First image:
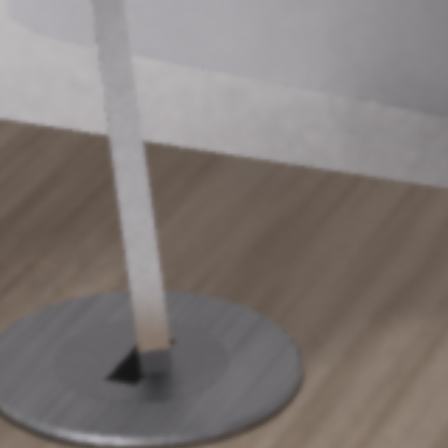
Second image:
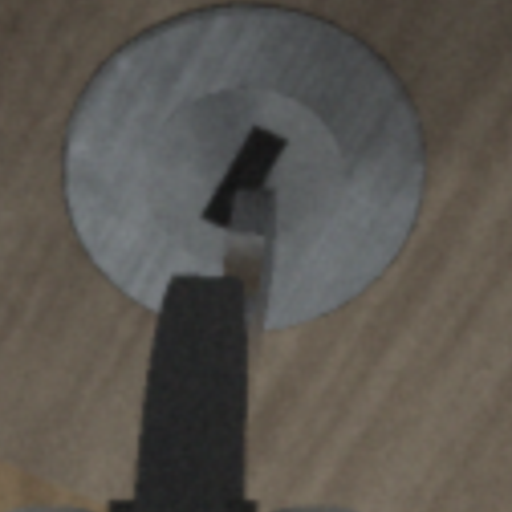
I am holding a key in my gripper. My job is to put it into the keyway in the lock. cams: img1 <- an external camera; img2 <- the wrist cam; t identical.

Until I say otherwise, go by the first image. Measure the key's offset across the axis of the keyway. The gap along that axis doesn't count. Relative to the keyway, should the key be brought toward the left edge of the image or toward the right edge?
It should be brought toward the left edge.
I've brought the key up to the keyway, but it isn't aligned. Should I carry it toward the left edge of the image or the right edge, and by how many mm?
The left edge, 1.2 mm
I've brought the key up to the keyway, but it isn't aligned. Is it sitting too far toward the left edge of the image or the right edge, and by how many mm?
The right edge, 1.2 mm
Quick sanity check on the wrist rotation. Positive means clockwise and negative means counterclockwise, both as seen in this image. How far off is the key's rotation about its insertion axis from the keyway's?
-27°
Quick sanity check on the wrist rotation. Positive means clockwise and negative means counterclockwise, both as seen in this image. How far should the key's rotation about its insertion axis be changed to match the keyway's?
27°
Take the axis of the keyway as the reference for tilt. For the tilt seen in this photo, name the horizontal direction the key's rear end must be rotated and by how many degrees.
Right, 6°
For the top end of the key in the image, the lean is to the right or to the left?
left
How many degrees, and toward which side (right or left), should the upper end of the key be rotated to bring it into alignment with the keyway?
6° to the right
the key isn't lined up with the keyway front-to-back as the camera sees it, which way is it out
forward, toward the camera
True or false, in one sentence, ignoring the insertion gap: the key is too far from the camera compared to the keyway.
False, it is not too far from the camera.
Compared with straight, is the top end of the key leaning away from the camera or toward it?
Away
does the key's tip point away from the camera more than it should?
no
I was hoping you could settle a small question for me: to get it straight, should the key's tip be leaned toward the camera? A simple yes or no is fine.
No
